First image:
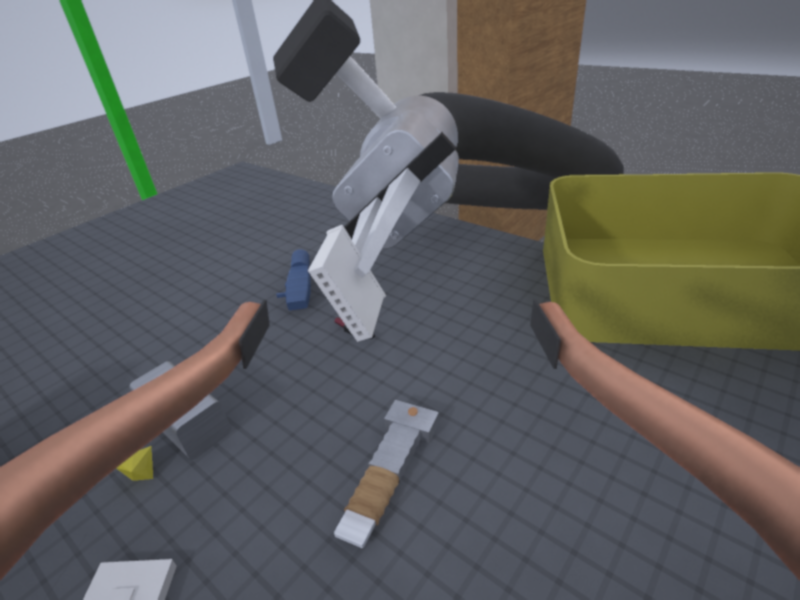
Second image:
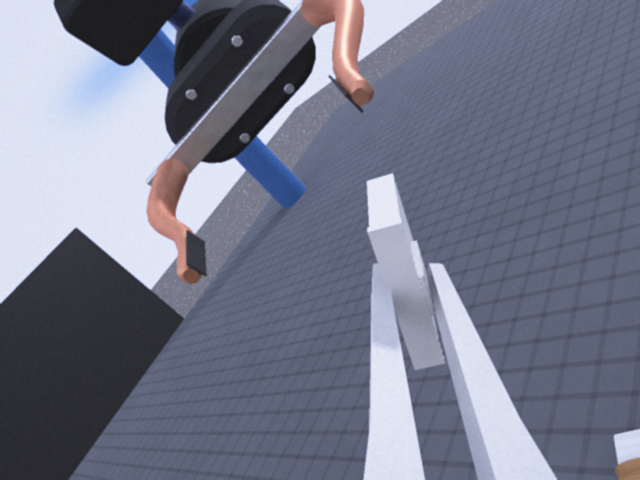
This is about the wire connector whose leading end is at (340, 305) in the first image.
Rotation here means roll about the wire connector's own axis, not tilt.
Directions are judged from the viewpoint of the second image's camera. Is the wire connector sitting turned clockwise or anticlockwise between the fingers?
Anticlockwise

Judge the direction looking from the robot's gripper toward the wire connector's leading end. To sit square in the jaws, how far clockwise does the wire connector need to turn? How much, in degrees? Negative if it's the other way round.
19

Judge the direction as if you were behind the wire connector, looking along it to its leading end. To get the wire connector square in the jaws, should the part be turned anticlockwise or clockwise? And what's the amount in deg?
19° clockwise

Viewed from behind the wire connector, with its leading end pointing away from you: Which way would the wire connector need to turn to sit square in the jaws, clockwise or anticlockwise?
Clockwise
